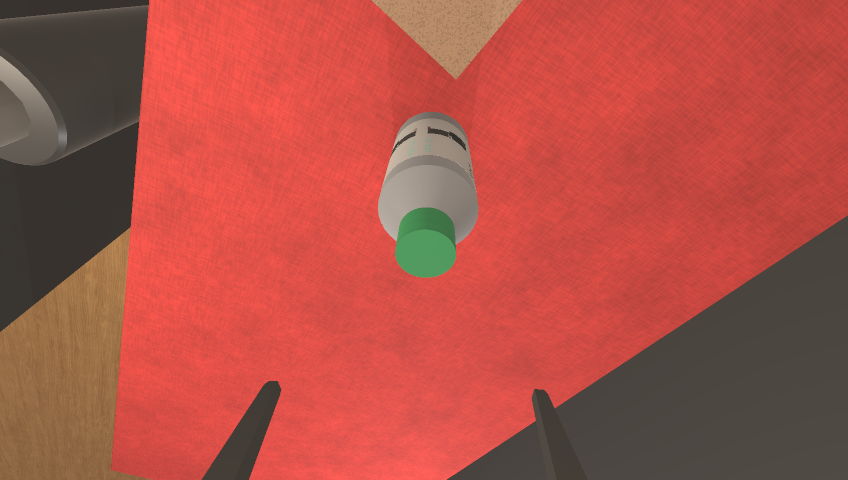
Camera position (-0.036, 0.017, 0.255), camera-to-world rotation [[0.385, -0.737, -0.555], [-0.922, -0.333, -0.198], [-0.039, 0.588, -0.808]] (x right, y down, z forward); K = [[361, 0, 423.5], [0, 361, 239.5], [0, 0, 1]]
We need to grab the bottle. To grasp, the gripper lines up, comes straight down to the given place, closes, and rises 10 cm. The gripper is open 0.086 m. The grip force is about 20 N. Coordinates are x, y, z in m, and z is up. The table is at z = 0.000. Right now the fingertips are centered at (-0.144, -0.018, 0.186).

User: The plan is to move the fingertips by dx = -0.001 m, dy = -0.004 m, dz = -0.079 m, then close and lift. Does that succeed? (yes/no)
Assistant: no

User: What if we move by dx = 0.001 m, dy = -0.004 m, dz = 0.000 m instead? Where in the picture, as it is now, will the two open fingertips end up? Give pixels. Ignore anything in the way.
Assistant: (292, 386) and (546, 394)

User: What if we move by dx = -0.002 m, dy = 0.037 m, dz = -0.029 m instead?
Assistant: (211, 297) and (431, 302)

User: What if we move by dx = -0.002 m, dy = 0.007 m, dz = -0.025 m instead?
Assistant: (285, 324) and (502, 330)

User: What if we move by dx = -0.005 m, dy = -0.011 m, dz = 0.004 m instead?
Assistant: (305, 409) and (555, 418)

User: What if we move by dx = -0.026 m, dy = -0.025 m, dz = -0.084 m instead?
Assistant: (366, 287) and (514, 291)

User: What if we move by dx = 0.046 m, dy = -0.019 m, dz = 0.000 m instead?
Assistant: (373, 319) and (684, 327)
